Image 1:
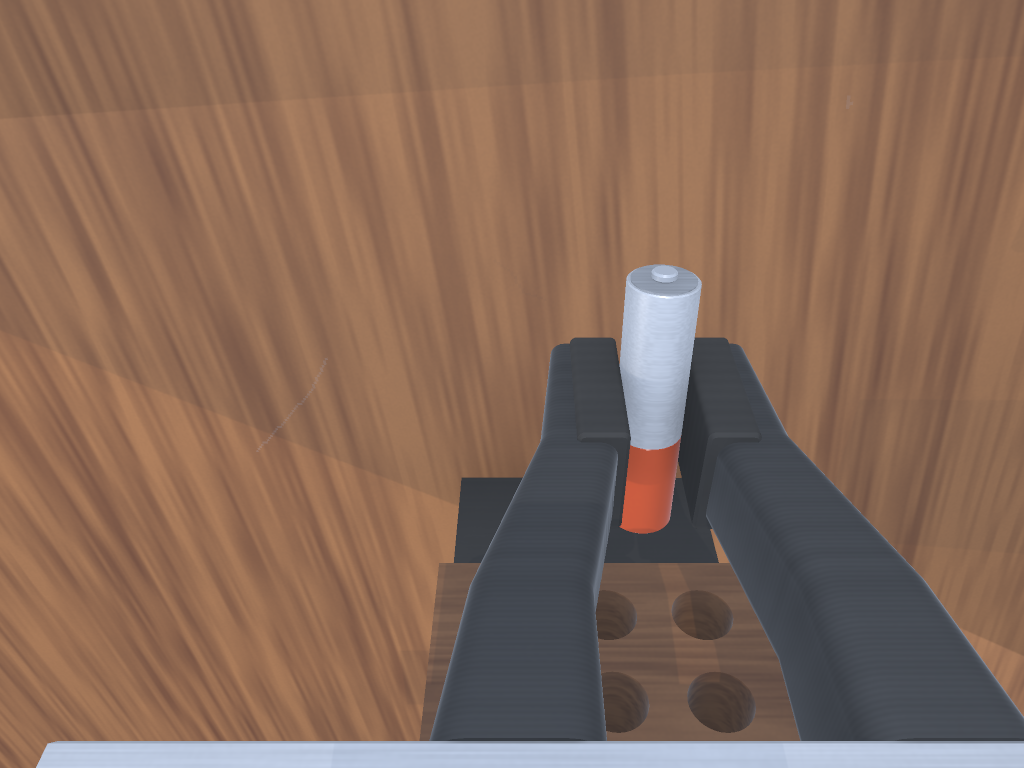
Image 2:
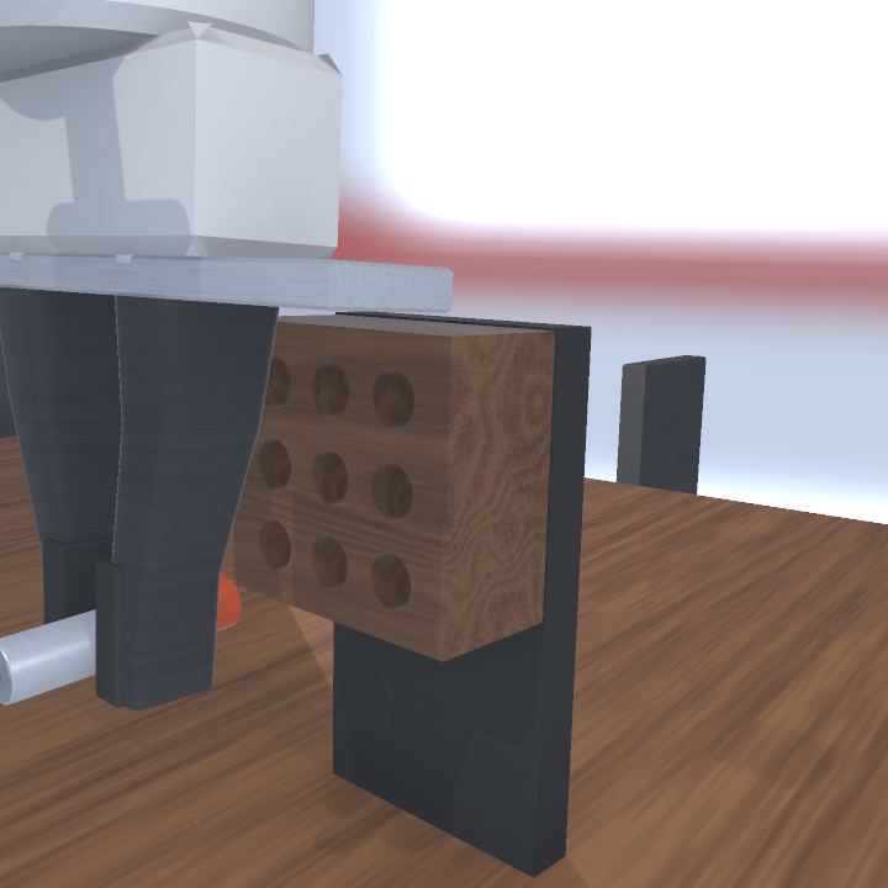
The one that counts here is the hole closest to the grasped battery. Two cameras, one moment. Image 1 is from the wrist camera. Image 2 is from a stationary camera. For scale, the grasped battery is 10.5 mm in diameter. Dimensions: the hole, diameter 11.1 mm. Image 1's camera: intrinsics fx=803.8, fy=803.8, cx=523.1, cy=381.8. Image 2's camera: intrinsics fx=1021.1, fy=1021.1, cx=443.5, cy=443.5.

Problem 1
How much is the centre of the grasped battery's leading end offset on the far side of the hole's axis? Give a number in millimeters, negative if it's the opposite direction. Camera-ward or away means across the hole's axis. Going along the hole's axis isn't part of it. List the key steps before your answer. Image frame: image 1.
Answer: Image 1: tip at (639, 513), hole at (606, 614)
Image 2: tip at (225, 599), hole at (328, 562)
Let g be the gap along the axis, d the offset away from image 1's camera, and s the offset to the right in image 1
s ≈ 3.7 mm
In image 1 it looks 17.1 mm out along the axis: 0.62 g + 0.78 d - 0.02 s = 17.1
In image 2 it looks 1.9 mm across the axis (down is positive): 0.85 d - 0.53 s = 1.9
Solving: g = 22.0 mm, d = 4.5 mm
So: +4.5
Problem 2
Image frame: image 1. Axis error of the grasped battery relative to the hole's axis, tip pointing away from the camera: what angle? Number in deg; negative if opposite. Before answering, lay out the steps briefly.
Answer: If it were straight, the grasped battery would be seen about 45° from end-on
It's seen about 48° from end-on
Its rear end leans 48 - 45 = 3° further from the camera, so its tip points nearer to the camera
So: -3
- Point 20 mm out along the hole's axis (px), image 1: (613, 538)
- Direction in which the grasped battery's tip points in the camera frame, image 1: [0.00, 0.84, 0.55]
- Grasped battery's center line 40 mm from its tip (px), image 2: (20, 666)
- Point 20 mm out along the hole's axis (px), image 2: (248, 582)
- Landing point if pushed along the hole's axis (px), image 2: (314, 575)
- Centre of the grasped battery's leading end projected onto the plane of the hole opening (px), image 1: (629, 597)
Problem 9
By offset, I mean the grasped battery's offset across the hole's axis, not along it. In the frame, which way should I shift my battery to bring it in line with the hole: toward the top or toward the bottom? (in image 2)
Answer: top
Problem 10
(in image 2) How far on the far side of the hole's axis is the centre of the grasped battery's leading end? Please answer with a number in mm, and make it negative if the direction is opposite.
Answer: +5.6
